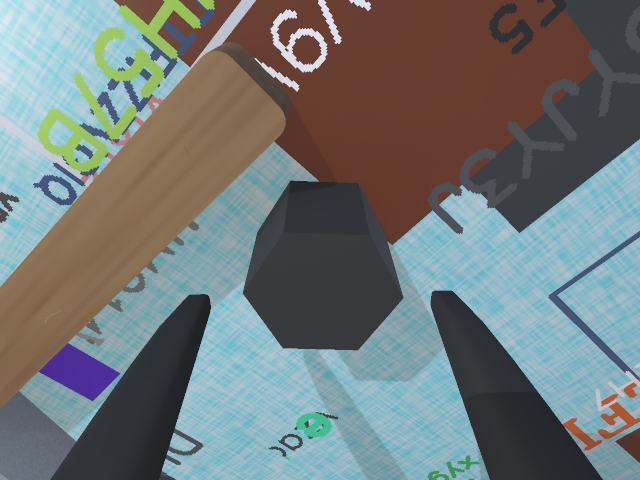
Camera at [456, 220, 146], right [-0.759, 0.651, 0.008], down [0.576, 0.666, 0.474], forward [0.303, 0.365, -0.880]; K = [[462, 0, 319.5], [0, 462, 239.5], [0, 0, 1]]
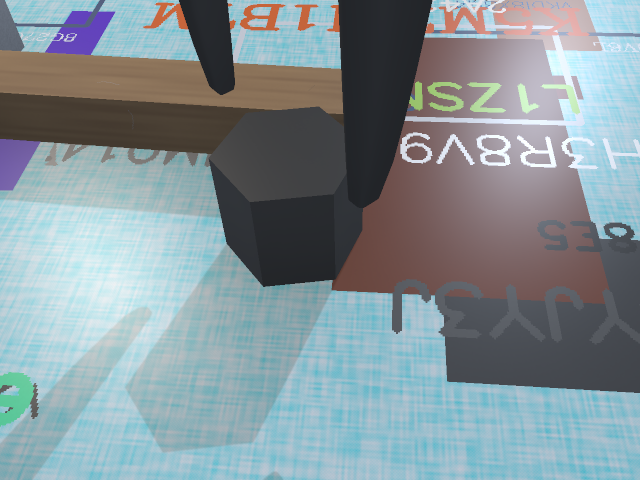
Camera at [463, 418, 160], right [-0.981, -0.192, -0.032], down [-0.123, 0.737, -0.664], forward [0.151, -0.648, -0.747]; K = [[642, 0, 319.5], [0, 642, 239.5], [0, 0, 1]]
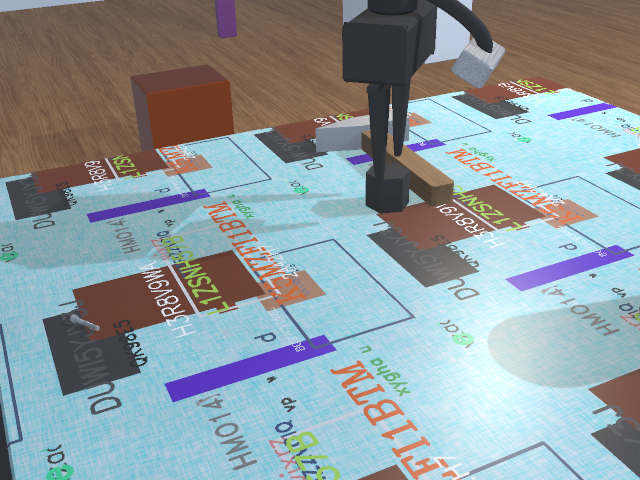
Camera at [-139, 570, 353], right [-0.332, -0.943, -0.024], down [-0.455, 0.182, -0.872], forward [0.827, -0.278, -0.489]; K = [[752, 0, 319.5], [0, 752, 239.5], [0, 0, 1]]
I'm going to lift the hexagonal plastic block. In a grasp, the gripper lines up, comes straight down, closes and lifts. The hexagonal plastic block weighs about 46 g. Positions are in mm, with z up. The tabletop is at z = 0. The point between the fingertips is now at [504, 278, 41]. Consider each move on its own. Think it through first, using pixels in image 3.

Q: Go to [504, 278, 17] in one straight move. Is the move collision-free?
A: Path of the gripper's tip: [389, 167] to [388, 189]
Height above the table: 41 mm to 17 mm
Nothing is in the way.
Answer: Yes

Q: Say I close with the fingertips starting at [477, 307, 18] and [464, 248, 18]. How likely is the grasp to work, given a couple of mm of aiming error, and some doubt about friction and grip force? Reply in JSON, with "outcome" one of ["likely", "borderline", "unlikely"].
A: Open fingertips: [372, 203] and [432, 198]
Their height above the table: 18 mm
Way in: clear.
Between the pads: nothing. They close 9 mm to the side of it.
Answer: {"outcome": "unlikely"}

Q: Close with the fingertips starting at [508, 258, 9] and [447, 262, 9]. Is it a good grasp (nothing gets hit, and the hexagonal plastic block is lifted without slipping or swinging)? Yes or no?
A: Open fingertips: [403, 191] and [426, 216]
Their height above the table: 9 mm
Way in: a finger hits the hexagonal plastic block at [401, 166].
Answer: No

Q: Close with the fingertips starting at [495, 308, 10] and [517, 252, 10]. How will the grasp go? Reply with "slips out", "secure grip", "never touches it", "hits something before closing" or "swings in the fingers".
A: Open fingertips: [364, 203] and [405, 185]
Their height above the table: 10 mm
Way in: clear.
The fingers overlap it by 27 mm from their tips.
Width at the pads: 39 mm
Once gripped, the pads press on it about 5° from head-on.
Weight: about 46 g
Center of mass: [387, 187], 3 mm horizontally from the middle of where it's gripped
The pads can hold that.
Answer: secure grip

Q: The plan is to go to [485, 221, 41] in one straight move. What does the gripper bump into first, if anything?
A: Path of the gripper's tip: [389, 167] to [447, 166]
Height above the table: 41 mm to 41 mm
Nothing is in the way.
Answer: Nothing

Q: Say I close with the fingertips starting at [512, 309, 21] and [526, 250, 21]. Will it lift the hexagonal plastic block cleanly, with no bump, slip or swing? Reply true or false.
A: Open fingertips: [357, 187] and [403, 172]
Their height above the table: 21 mm
Way in: clear.
The fingers overlap it by 16 mm from their tips.
They meet a corner or a slope.
That's too steep for friction to hold.
Answer: false
